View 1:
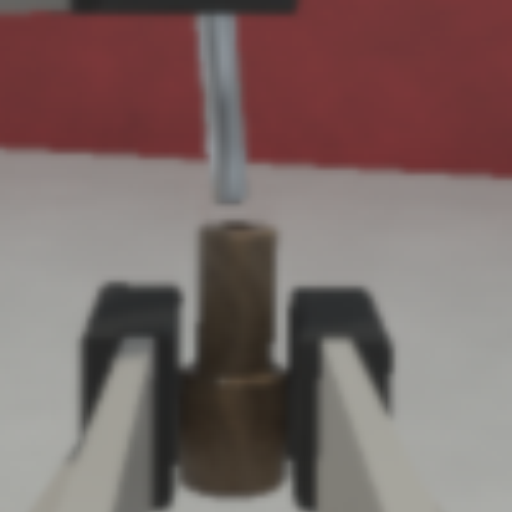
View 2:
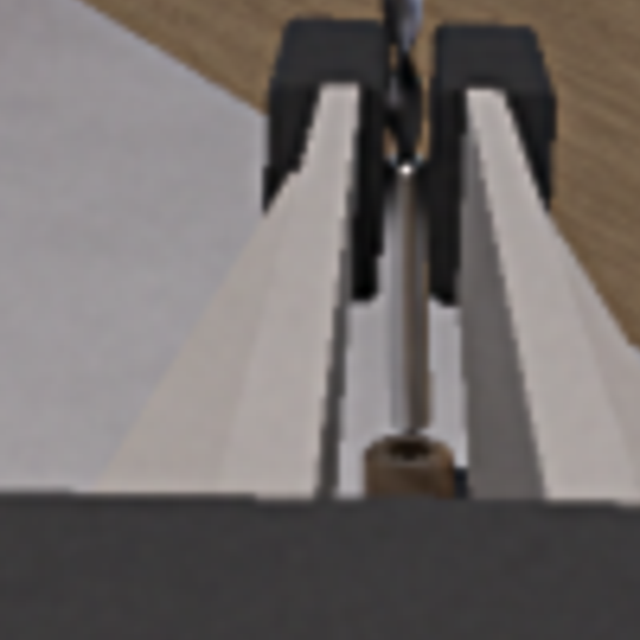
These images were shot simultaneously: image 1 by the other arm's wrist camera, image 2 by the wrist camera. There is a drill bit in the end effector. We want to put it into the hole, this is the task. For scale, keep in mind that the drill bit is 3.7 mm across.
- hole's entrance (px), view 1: (238, 226)
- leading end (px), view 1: (230, 202)
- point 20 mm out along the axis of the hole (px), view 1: (242, 32)
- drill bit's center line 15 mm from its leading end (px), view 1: (218, 56)
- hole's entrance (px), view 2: (409, 450)
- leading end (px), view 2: (410, 427)
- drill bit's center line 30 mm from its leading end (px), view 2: (404, 107)
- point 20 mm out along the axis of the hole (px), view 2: (418, 236)
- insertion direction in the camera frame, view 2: [-0.05, 0.98, 0.18]
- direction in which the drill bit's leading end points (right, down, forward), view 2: [0.00, 0.96, 0.27]
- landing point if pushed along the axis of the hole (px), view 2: (409, 454)
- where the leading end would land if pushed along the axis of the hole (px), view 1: (230, 227)

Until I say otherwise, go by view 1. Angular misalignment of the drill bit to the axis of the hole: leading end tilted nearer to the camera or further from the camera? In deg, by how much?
further, 1°

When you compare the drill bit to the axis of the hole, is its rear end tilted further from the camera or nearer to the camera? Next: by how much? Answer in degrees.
nearer, 1°

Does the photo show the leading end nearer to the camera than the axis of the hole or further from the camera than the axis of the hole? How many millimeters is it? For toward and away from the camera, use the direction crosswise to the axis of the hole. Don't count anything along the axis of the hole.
nearer, 0.7 mm

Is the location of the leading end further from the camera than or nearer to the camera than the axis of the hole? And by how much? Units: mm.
nearer, 0.7 mm

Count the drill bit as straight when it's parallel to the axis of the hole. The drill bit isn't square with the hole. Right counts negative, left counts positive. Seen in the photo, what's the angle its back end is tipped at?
6°
